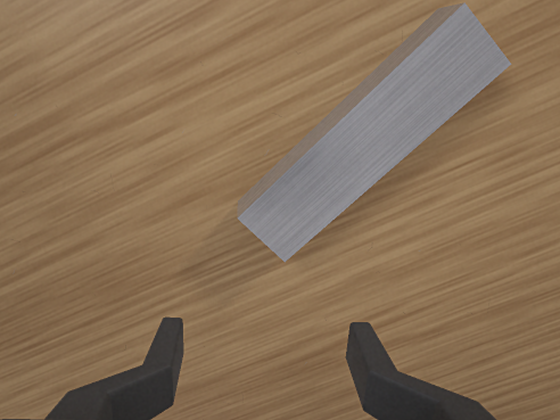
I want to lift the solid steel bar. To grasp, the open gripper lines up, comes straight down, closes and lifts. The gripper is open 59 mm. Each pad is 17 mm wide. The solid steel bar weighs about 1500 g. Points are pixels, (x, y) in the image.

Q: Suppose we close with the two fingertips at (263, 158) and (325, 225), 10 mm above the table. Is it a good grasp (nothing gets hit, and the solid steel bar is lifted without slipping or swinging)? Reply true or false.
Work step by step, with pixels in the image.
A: Way in: clear.
The fingers overlap it by 21 mm from their tips.
Width at the pads: 40 mm
Once gripped, the pads press on it head-on.
Weight: about 1500 g
Center of mass: (358, 140), 48 mm horizontally from the middle of where it's gripped
That's more twist than the pads can resist.
Answer: false
